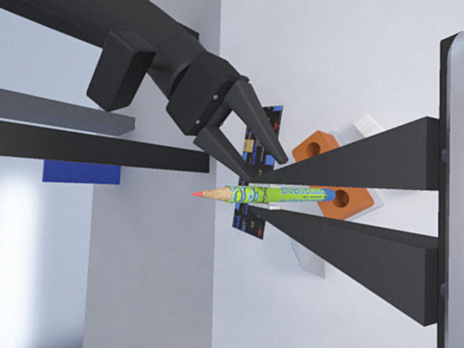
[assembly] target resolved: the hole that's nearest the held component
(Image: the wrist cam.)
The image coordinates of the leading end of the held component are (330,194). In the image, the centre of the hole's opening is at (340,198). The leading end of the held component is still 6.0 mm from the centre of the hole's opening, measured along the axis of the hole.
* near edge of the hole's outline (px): (349,198)
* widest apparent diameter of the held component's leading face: 10 px
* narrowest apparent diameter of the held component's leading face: 9 px
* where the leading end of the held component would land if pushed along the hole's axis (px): (333,195)

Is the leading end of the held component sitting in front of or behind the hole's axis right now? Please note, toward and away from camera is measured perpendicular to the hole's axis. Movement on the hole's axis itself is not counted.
behind

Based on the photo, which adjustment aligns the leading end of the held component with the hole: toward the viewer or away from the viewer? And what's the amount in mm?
6.6 mm toward
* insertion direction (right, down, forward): [0.74, 0.07, 0.67]

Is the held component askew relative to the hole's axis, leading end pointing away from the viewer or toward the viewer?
toward

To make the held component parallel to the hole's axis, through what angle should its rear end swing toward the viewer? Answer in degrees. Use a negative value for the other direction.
5
